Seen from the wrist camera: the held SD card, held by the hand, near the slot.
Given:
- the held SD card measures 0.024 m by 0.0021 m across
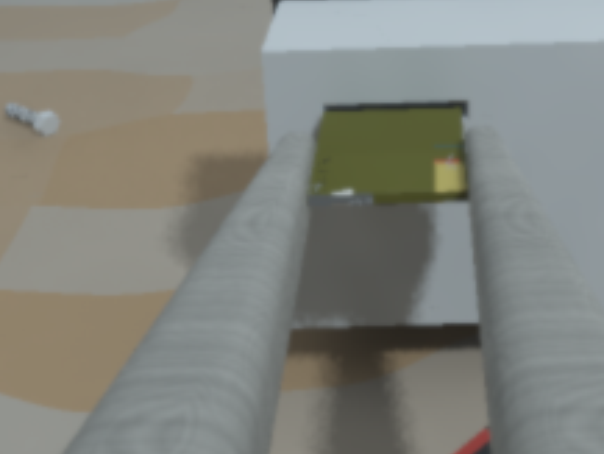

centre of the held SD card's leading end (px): (392, 115)
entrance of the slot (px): (395, 112)
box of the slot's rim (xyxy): [323, 101, 467, 123]
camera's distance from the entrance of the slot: 21.4 cm
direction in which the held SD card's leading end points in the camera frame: [0.00, -0.28, 0.96]
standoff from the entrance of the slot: 0.1 cm
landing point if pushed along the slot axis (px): (392, 112)
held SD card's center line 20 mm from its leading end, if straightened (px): (390, 164)
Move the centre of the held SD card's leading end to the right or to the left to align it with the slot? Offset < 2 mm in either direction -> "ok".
ok
